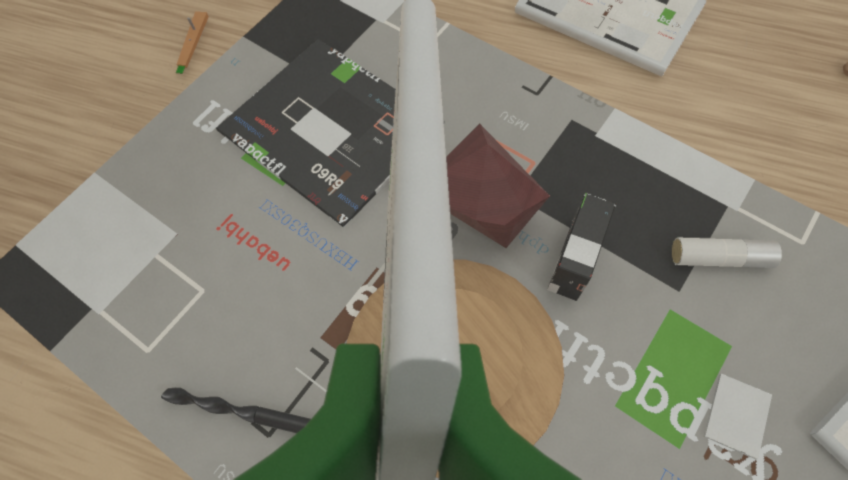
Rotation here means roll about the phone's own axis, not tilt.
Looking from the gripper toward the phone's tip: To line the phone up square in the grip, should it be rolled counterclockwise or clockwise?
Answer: counterclockwise
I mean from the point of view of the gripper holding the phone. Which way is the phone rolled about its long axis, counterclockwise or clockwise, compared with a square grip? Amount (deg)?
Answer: 4.2 degrees clockwise
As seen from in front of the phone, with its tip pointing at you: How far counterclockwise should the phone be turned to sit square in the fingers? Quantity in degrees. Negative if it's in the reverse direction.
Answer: -4.2
